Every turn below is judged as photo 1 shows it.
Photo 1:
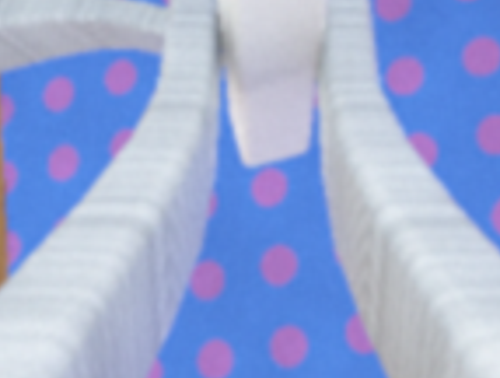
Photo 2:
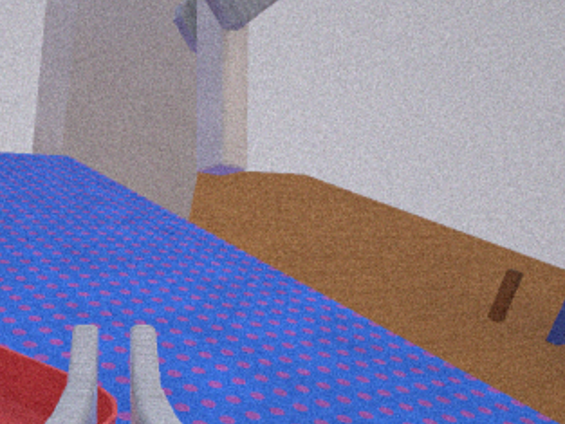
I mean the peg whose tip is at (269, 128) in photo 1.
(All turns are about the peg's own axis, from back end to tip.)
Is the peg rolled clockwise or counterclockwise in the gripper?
counterclockwise
